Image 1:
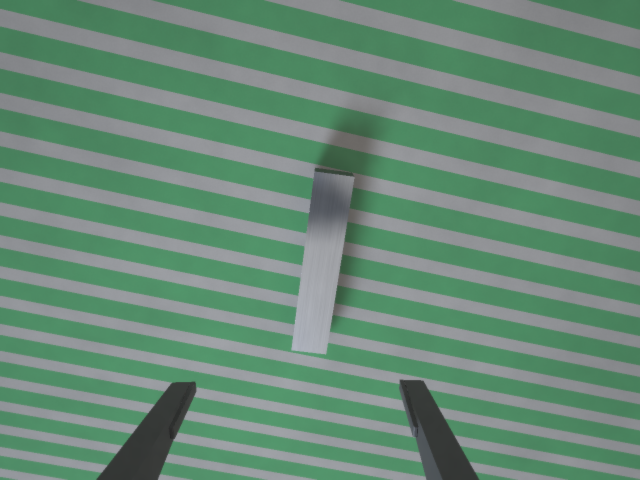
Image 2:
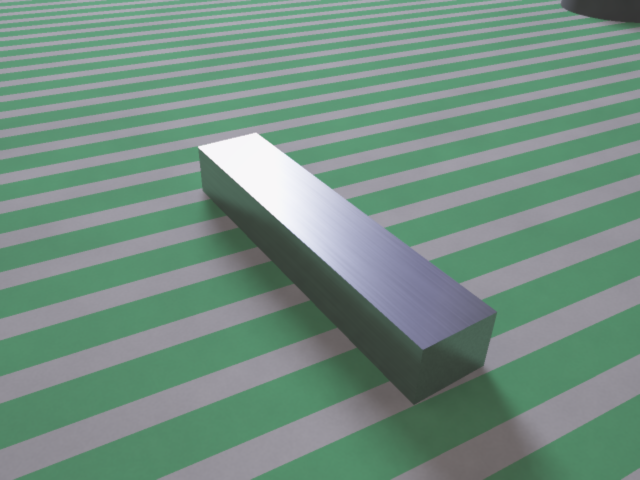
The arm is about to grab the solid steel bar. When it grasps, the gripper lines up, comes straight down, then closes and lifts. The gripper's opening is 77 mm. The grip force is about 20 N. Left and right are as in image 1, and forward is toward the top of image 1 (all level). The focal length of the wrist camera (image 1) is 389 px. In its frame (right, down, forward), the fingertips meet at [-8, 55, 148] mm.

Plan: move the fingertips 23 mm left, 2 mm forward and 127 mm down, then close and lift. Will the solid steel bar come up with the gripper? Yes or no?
No

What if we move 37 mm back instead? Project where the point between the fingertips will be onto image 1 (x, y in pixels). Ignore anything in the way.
[298, 461]

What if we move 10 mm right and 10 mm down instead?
[324, 368]

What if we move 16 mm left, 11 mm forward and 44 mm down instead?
[268, 305]

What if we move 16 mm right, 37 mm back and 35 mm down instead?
[335, 402]
